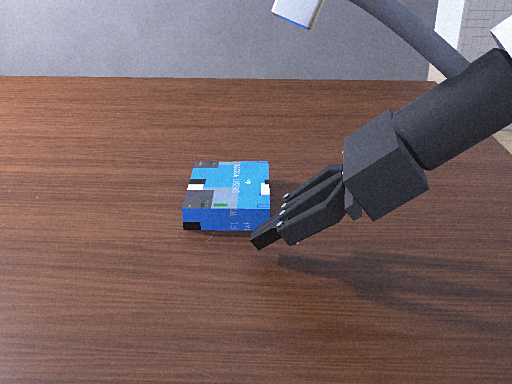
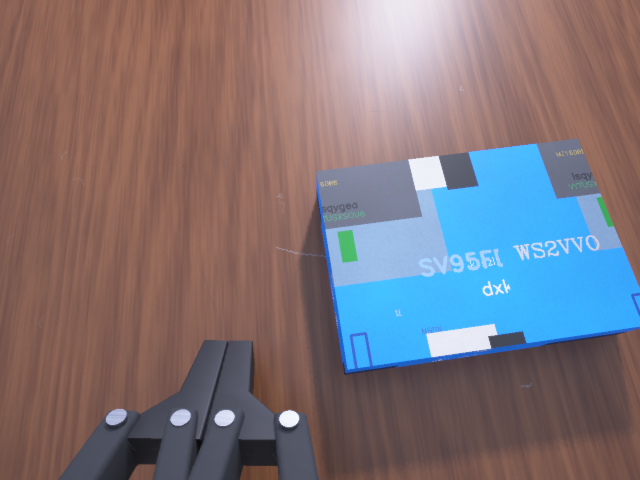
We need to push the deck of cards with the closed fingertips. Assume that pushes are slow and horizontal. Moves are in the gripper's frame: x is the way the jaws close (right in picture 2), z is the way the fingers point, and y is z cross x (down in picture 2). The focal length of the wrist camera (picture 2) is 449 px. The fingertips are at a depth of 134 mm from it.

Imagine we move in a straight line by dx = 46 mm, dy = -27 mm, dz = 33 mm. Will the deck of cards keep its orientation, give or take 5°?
No

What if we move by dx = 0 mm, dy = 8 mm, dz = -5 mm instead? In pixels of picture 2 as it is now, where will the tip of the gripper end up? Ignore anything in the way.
(228, 384)
